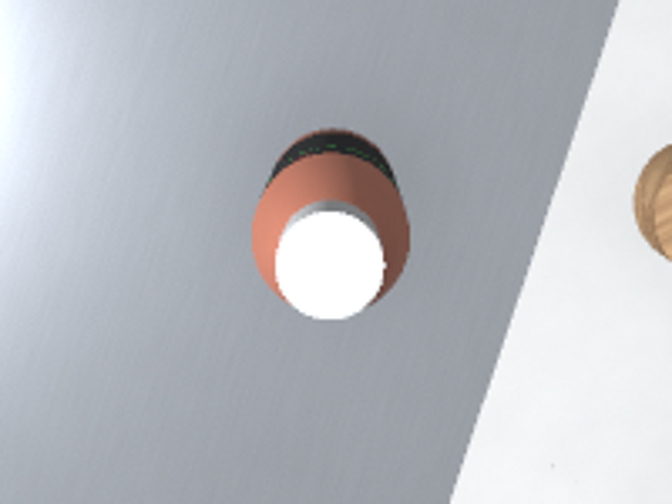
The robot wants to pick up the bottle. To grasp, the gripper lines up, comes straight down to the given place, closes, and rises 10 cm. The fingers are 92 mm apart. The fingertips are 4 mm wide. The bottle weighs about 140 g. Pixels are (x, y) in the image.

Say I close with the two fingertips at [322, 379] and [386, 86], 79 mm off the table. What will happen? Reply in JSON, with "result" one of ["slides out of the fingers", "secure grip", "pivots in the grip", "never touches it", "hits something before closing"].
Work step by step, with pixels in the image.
Way in: clear.
The fingers overlap it by 59 mm from their tips.
Width at the pads: 44 mm
Once gripped, the pads press on it about 15° from head-on.
Weight: about 140 g
Center of mass: [331, 217], 7 mm horizontally from the middle of where it's gripped
The pads can hold that.
Answer: {"result": "secure grip"}
